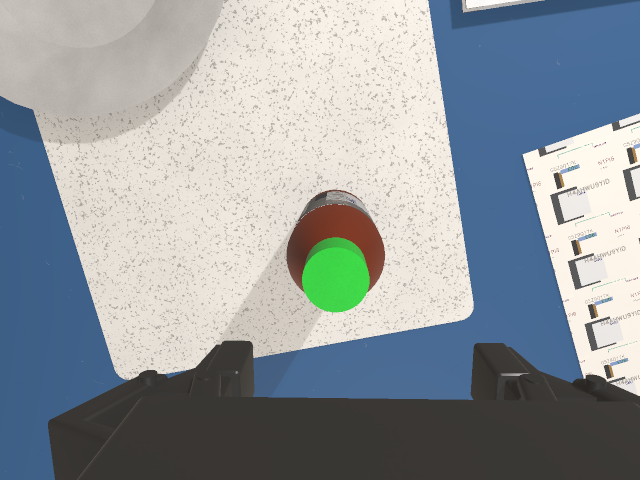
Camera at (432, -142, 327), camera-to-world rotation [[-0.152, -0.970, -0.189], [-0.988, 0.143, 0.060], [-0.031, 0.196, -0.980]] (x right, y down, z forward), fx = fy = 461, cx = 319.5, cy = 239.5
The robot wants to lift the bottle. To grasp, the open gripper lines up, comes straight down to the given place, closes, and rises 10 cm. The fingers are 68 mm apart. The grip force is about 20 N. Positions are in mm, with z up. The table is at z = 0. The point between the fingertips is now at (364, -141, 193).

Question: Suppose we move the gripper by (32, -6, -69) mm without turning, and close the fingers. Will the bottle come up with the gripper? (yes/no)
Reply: no

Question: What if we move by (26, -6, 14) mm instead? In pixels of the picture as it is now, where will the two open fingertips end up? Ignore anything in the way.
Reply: (249, 302) and (500, 304)
